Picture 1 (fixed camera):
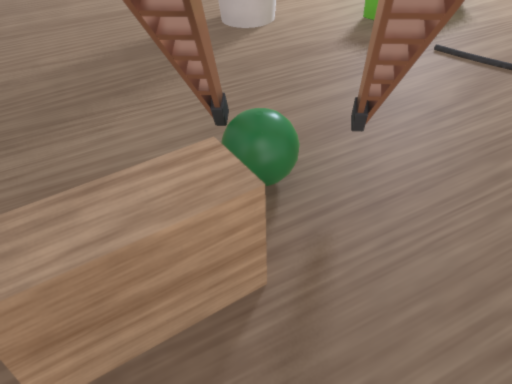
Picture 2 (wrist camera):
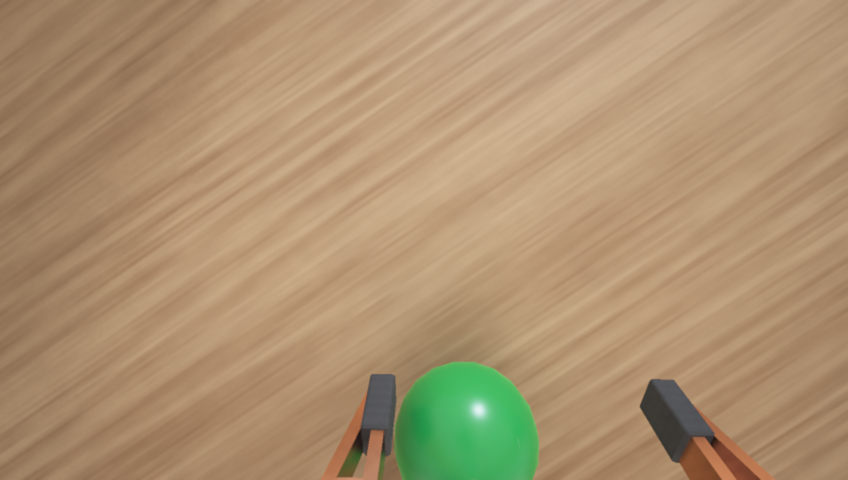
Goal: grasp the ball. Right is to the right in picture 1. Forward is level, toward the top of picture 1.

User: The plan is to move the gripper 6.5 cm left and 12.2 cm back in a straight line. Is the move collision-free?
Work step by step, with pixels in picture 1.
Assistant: Path of the gripper's tip: [288, 120] to [88, 347]
Height above the table: 2.5 cm to 2.5 cm
After 7.3 cm, a finger hits the block at [96, 180].
Answer: No.
